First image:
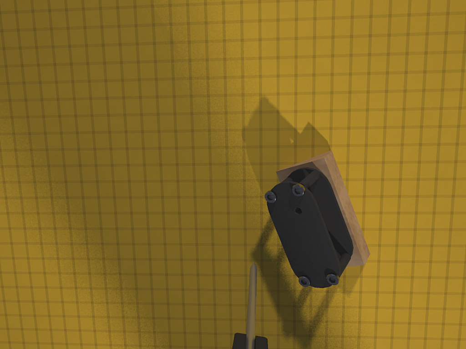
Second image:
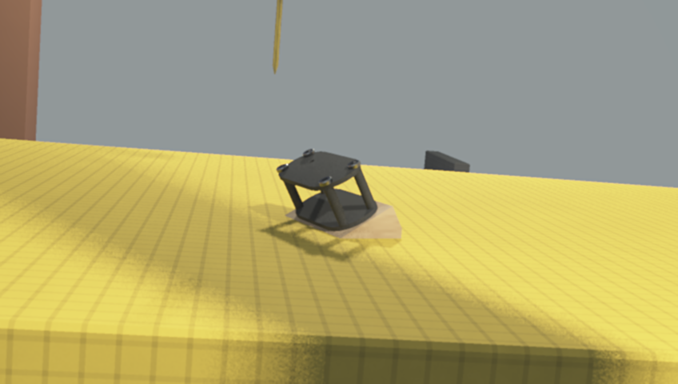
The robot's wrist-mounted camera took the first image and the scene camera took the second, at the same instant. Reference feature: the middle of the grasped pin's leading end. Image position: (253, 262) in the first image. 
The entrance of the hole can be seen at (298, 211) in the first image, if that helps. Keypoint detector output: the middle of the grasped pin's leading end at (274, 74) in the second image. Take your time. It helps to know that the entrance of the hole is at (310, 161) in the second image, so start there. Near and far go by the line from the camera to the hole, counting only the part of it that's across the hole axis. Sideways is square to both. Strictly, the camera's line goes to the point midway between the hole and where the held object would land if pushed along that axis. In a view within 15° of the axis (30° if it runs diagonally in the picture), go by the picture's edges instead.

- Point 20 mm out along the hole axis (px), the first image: (281, 227)
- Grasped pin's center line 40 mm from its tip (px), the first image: (250, 333)
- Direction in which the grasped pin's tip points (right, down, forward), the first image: [0.08, -0.39, 0.92]
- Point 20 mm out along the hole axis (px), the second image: (295, 127)
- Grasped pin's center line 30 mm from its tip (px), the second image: (279, 13)
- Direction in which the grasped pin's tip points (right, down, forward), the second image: [-0.09, 0.94, 0.34]
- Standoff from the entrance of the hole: 49.4 mm
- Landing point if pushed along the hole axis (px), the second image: (312, 161)
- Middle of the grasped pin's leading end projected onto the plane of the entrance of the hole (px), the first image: (300, 214)
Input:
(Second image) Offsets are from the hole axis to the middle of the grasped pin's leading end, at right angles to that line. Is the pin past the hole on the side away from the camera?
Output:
No
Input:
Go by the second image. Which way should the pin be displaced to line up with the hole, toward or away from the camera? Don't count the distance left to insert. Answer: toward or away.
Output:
away
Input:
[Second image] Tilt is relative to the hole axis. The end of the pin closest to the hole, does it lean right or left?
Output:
It leans left.
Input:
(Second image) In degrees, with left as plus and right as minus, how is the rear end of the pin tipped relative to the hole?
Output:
-27.0°
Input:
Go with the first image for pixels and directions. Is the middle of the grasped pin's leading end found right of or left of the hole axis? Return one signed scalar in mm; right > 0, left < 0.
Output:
2.0
